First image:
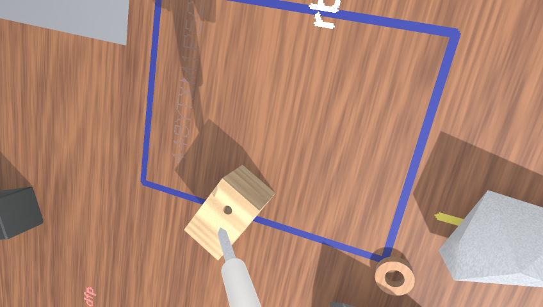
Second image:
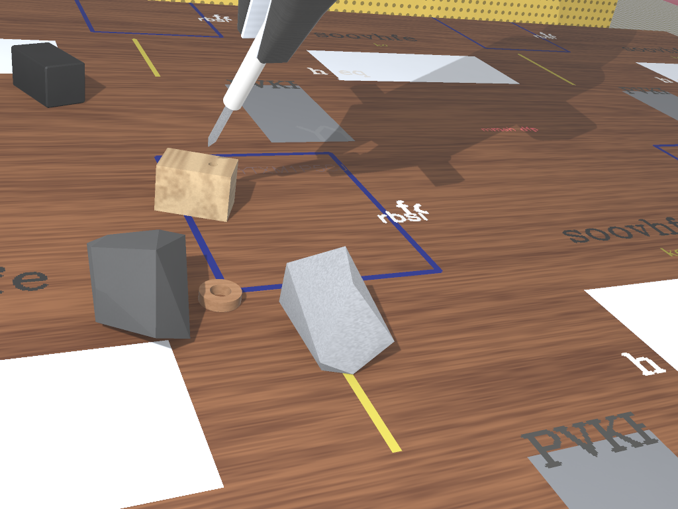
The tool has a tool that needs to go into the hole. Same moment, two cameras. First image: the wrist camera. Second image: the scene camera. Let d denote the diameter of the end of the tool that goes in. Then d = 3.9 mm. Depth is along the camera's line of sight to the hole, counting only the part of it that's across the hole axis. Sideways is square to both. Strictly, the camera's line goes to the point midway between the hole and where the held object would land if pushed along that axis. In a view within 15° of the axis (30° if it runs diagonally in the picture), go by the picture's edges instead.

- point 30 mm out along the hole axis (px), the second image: (218, 104)
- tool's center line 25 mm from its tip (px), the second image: (225, 114)

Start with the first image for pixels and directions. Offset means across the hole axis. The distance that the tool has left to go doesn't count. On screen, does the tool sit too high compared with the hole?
No

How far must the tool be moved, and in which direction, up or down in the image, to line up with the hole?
4 mm up
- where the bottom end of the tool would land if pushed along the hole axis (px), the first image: (230, 218)
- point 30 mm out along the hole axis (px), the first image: (193, 239)

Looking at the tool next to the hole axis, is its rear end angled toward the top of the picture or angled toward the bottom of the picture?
down

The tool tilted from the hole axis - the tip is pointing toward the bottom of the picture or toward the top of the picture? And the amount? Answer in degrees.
up, 23 degrees
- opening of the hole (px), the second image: (213, 164)
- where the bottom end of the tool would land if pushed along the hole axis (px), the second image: (206, 166)
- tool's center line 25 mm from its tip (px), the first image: (229, 256)
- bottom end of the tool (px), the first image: (220, 228)
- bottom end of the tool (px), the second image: (208, 146)

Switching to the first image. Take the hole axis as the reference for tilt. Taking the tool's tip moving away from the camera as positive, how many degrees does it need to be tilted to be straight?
-25°
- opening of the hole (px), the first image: (227, 210)
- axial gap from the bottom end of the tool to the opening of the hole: 10 mm

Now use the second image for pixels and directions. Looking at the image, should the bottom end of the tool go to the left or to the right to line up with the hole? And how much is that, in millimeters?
right, 3 mm

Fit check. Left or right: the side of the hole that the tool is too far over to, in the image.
Left
